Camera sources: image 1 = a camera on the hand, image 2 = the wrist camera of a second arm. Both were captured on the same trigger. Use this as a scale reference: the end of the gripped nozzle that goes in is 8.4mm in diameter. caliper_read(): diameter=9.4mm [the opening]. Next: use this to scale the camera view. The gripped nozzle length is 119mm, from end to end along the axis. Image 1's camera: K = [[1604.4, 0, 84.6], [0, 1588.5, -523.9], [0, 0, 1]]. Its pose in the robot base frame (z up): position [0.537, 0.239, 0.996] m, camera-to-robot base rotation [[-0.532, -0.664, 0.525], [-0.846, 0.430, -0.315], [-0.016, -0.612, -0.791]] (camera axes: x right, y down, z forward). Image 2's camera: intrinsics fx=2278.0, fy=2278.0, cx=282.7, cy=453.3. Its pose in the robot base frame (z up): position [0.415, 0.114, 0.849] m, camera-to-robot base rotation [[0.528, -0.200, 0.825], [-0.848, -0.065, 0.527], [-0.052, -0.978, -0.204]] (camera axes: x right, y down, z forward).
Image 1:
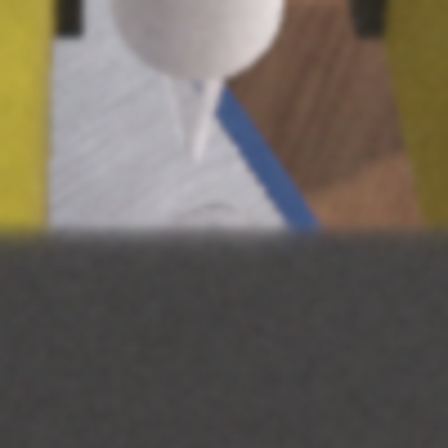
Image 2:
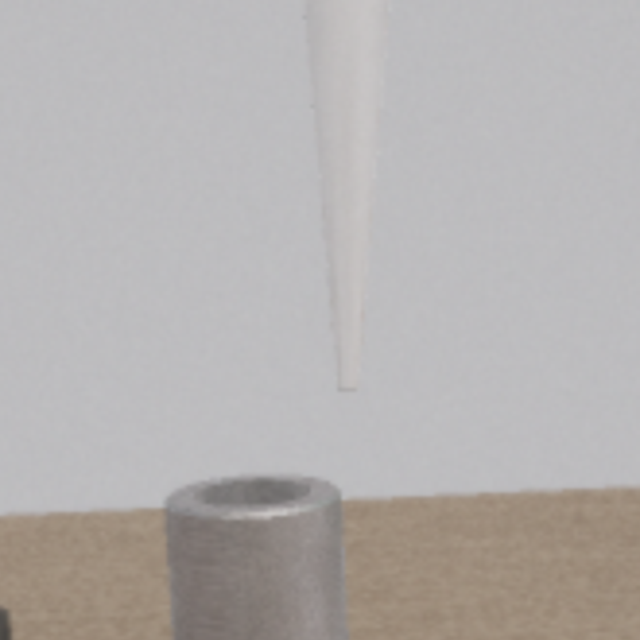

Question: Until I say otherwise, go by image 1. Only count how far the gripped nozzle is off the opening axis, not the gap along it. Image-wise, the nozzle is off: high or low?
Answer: High
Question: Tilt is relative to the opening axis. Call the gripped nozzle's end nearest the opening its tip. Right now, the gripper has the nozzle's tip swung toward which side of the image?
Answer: Right
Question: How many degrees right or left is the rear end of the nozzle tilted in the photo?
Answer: 2° left.
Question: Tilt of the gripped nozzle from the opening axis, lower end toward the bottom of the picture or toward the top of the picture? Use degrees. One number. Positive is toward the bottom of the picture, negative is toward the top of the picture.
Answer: +4
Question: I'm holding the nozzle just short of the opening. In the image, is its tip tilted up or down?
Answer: Down
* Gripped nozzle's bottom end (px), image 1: (192, 156)
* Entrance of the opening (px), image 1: (217, 274)
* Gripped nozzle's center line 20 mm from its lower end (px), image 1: (193, 87)
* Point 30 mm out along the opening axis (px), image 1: (233, 203)
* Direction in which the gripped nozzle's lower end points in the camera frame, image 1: [0.04, 0.66, 0.75]
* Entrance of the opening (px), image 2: (252, 492)
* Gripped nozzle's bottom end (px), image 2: (347, 388)
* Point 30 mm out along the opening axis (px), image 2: (230, 109)
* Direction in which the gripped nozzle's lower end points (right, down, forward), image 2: [0.01, 0.99, 0.15]
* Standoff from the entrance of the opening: 6.8 mm
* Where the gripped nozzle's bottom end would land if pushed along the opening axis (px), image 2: (351, 469)
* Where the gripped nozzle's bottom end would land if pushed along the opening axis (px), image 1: (190, 173)
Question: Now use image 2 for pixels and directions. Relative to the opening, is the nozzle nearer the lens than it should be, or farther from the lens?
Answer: Farther
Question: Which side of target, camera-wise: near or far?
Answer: Far.
